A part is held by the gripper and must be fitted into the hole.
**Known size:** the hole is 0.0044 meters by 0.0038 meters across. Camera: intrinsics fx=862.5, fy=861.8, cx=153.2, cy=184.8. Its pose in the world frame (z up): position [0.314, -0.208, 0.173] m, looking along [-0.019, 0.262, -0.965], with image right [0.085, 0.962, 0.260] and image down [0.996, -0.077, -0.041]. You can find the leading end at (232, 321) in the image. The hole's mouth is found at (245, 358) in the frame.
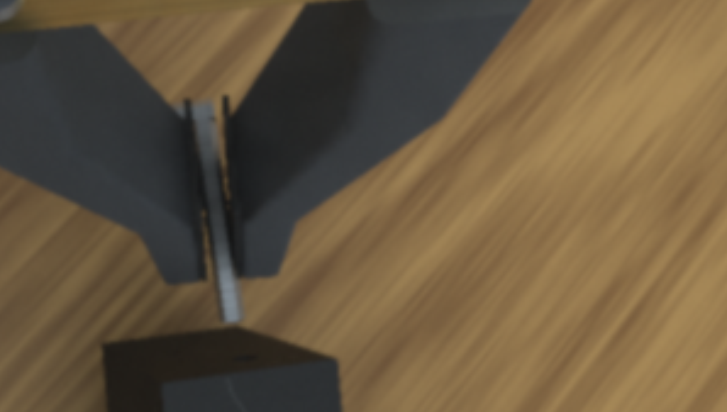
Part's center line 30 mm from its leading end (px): (205, 137)
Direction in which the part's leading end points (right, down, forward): [0.15, 0.99, -0.01]
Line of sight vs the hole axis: 79 deg
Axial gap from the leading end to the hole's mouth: 5.8 mm
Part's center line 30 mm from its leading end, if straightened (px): (216, 135)
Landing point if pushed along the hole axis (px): (235, 357)
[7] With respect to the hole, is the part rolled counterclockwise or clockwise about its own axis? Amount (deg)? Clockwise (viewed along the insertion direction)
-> Unclear from this view: probably between 44 deg clockwise and 1 deg counterclockwise. I'd look again from closer, or from another side.
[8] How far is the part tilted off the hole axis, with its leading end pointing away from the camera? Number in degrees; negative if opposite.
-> +1
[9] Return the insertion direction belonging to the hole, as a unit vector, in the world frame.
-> [1.00, 0.00, 0.00]
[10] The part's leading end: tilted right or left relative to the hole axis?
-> Right
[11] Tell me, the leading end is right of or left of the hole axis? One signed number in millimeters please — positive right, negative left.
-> -1.5
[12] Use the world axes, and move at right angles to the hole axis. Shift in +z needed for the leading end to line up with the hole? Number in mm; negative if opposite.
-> +1.9
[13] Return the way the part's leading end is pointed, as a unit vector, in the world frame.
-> [1.00, 0.06, 0.00]
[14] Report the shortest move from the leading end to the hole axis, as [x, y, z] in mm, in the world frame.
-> [0.0, 0.9, 1.9]
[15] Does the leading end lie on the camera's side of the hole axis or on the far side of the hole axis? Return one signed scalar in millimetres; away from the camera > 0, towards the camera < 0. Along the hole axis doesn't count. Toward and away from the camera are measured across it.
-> +1.5
